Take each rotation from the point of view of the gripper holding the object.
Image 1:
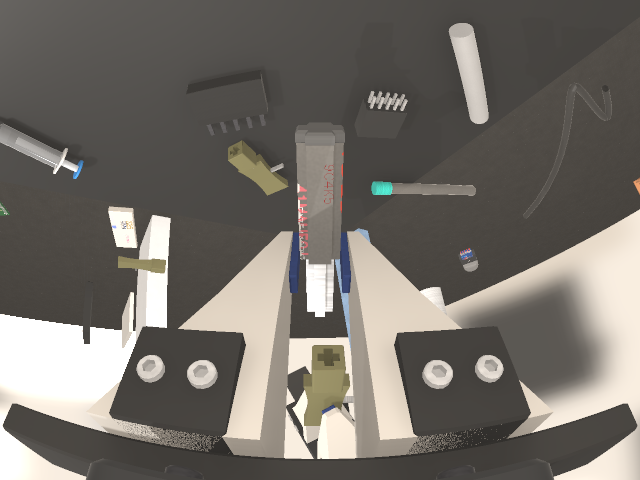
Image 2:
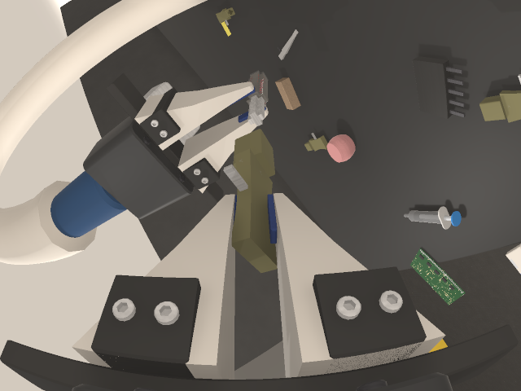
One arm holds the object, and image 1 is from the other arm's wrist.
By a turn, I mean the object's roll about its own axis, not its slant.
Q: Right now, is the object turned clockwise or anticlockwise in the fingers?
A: Anticlockwise
